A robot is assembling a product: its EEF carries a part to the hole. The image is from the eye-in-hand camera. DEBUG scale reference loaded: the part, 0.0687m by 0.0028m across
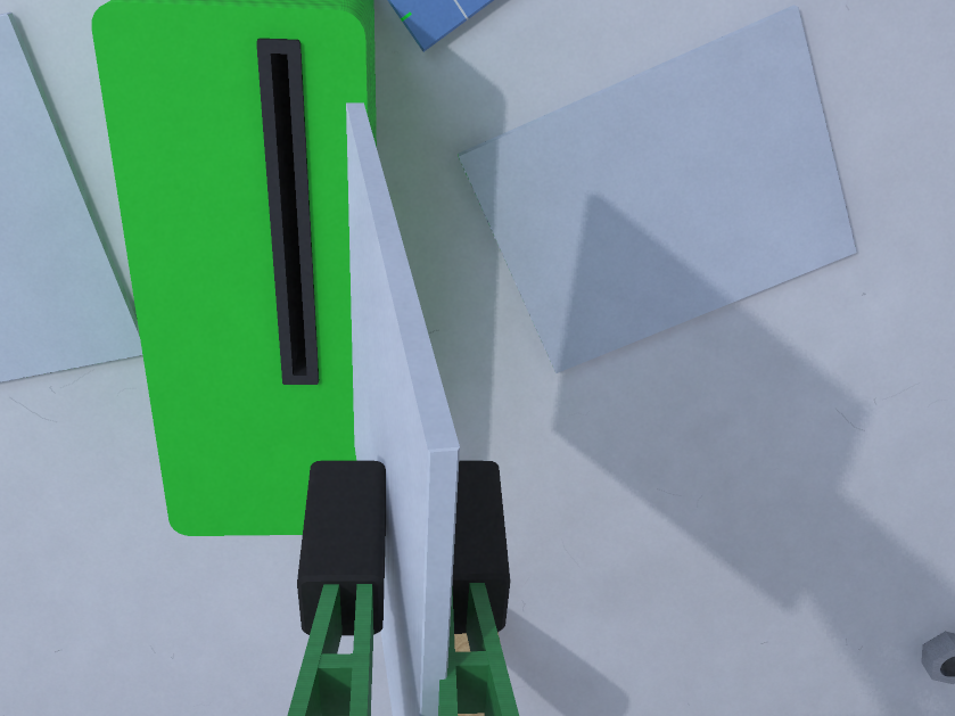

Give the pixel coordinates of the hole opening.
[290, 228]
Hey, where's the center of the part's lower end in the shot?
[358, 292]
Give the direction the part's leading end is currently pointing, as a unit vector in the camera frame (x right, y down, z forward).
[-0.20, -0.58, 0.79]
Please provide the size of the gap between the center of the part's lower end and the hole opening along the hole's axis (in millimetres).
32
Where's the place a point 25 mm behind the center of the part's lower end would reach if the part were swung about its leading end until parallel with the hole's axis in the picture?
[351, 358]
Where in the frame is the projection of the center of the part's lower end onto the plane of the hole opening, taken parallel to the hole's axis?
[365, 229]
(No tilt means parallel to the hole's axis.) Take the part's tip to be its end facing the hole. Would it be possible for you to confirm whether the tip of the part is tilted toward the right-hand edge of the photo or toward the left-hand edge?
It is tilted toward the left-hand edge.
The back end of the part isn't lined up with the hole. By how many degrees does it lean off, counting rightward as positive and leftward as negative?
+8.5°
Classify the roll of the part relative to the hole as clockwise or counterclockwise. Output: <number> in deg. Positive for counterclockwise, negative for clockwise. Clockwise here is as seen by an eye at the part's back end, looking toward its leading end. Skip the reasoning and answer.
-0.4
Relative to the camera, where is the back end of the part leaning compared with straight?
Away from the camera
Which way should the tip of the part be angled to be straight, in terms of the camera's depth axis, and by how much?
Away from the camera, 3.4°
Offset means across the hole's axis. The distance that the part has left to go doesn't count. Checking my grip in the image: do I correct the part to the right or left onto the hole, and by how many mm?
Left, 15 mm
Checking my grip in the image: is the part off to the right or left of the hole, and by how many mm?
Right, 15 mm
